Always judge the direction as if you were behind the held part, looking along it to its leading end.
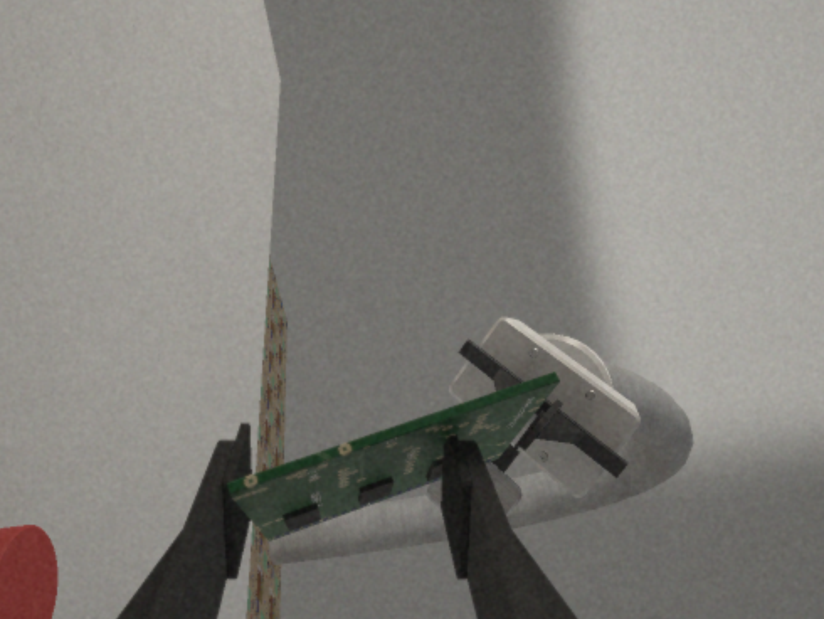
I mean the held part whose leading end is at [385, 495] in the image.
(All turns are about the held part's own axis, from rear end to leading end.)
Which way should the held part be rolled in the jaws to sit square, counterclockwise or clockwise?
clockwise
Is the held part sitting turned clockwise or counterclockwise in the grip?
counterclockwise
